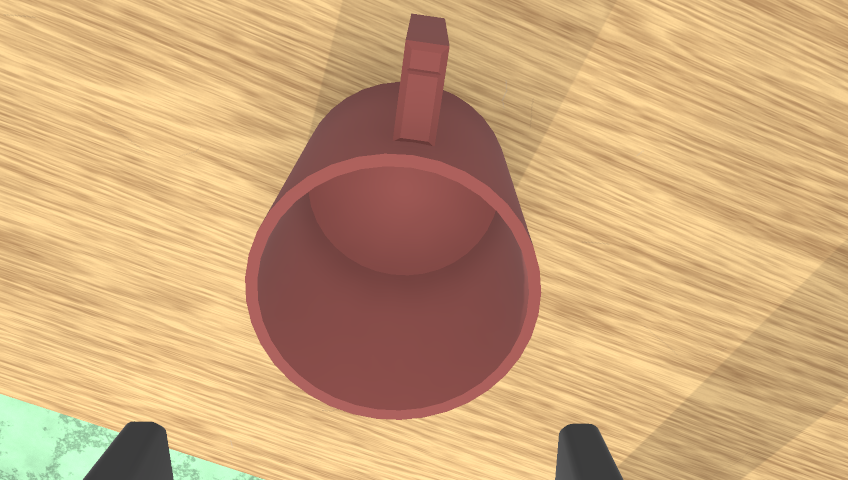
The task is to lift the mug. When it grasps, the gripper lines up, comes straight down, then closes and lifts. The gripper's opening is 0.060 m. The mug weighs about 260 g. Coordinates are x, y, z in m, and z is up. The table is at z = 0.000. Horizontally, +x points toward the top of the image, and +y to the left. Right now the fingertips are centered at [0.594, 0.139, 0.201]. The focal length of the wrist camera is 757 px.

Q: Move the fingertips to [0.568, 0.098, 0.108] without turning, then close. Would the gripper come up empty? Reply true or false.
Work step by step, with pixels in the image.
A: Open fingertips: [434, 317] and [648, 318]
Their height above the table: 0.108 m
Way in: clear.
Between the pads: nothing. They close 0.006 m short of it.
Answer: true

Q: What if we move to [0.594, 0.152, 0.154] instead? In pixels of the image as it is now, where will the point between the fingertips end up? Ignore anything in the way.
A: [321, 315]

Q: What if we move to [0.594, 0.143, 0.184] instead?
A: [348, 395]
